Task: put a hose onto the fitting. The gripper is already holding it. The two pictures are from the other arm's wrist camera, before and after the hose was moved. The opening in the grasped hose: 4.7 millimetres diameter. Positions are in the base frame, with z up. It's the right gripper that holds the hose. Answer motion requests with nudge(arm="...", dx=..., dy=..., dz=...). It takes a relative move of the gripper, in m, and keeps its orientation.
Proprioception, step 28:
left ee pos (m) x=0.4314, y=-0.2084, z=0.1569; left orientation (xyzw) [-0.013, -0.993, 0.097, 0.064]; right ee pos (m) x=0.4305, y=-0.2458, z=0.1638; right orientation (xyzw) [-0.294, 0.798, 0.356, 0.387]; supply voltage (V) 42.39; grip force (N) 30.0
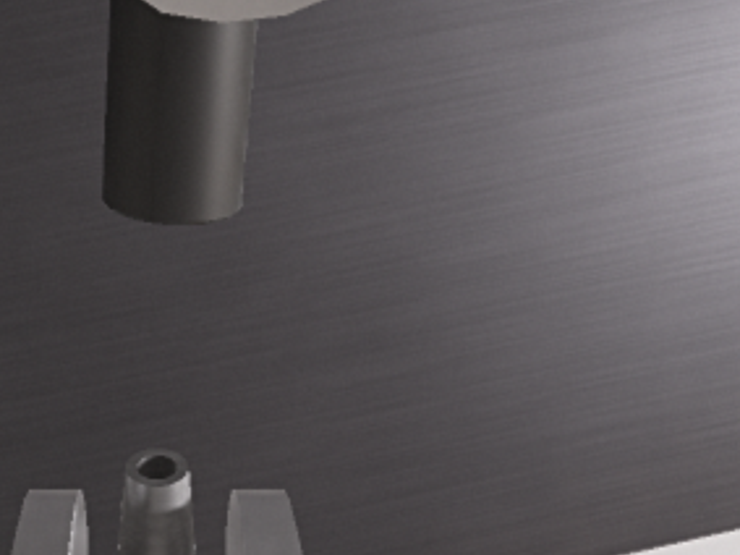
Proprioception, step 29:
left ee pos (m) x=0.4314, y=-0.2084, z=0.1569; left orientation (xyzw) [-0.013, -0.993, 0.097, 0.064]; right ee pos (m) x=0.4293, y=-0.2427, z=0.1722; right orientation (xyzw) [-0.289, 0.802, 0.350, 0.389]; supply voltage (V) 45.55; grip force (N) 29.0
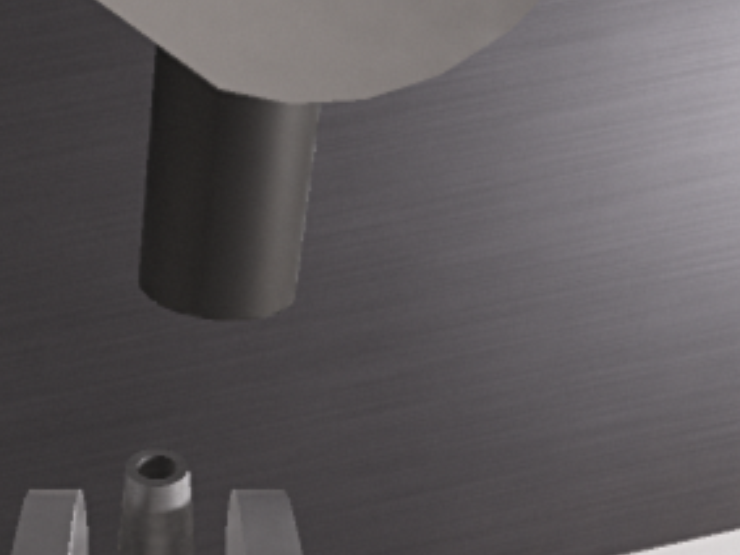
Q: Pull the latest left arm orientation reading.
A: [-0.013, -0.993, 0.097, 0.064]

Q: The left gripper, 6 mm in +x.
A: nudge(arm="left", dx=0.0060, dy=0.0000, dz=0.0000)

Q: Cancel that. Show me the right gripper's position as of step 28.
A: x=0.4305, y=-0.2458, z=0.1638
